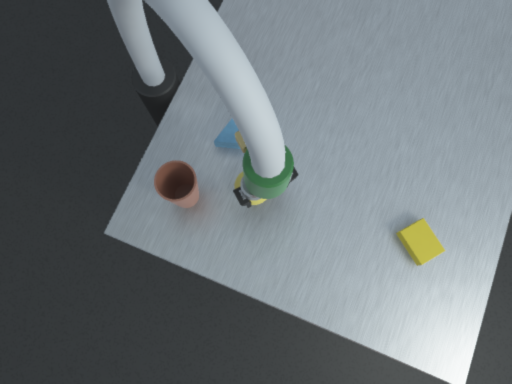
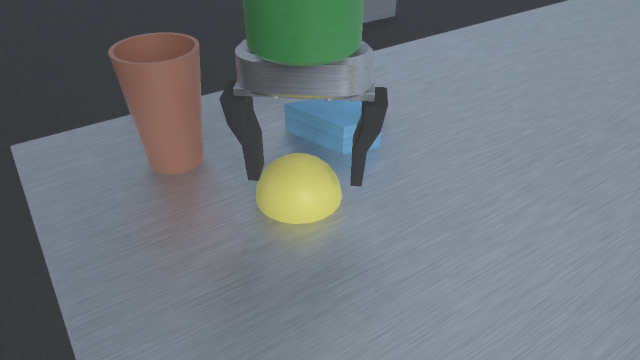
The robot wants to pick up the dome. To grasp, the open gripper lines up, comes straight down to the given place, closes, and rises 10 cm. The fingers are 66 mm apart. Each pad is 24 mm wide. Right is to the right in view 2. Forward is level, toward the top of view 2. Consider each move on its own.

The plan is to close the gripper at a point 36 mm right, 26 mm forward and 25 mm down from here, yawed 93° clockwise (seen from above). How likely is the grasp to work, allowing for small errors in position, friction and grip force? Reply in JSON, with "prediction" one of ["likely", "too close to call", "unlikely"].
{"prediction": "unlikely"}

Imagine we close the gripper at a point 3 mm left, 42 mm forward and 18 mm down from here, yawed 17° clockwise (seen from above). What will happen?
It slips out of the fingers as they lift.

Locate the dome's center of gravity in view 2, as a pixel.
(298, 182)

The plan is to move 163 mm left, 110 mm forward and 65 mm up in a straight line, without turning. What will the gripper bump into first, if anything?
The cup

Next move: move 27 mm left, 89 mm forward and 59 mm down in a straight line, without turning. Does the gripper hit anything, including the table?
Yes.

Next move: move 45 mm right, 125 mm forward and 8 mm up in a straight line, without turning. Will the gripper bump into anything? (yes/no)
no

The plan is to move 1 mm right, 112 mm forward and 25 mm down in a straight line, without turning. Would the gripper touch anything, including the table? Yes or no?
Yes
